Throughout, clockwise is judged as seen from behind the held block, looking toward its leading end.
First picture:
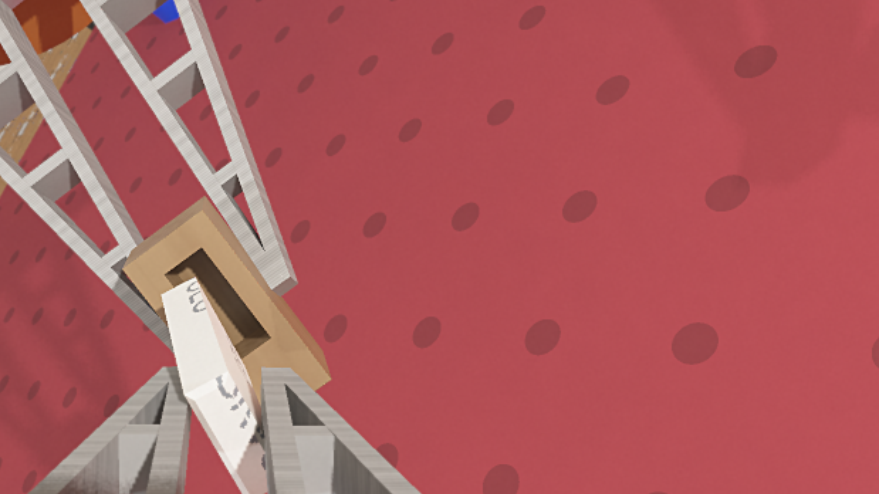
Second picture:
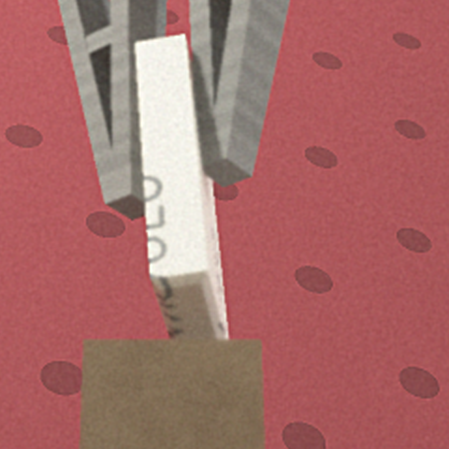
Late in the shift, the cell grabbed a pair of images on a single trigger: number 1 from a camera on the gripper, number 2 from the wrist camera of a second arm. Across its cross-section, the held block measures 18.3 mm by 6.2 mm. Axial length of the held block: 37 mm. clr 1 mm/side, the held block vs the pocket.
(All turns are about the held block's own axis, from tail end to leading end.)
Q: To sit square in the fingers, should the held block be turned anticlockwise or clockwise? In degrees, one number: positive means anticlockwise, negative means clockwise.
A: -27
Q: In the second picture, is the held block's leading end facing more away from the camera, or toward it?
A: Toward
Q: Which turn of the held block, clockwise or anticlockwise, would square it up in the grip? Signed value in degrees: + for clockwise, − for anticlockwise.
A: +27
